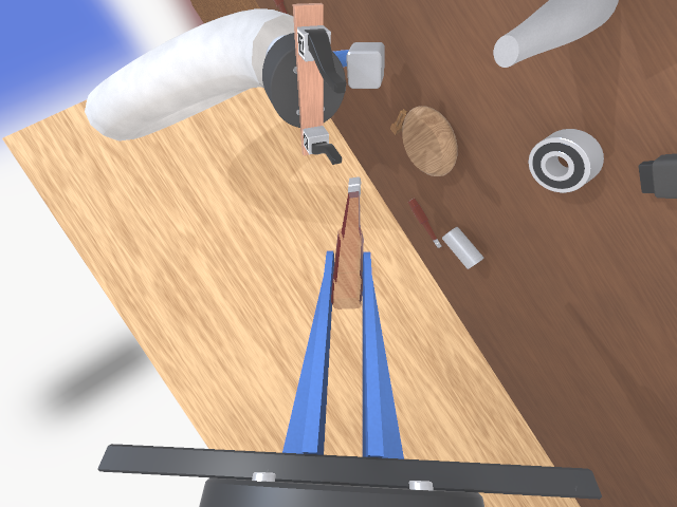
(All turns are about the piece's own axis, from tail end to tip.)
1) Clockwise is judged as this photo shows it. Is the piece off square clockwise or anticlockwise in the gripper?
anticlockwise
